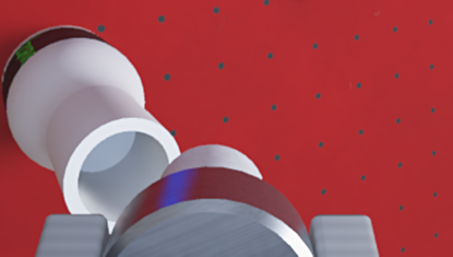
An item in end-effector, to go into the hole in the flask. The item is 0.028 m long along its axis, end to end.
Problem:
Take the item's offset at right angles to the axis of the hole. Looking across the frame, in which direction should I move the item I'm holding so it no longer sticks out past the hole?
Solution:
To the left.
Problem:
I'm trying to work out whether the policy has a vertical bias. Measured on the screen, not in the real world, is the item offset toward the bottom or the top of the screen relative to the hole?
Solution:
Top
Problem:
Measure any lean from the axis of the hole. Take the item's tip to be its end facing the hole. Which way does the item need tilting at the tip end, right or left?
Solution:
Left
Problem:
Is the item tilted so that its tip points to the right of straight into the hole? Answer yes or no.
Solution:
yes
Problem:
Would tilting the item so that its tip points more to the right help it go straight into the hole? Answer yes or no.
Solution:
no
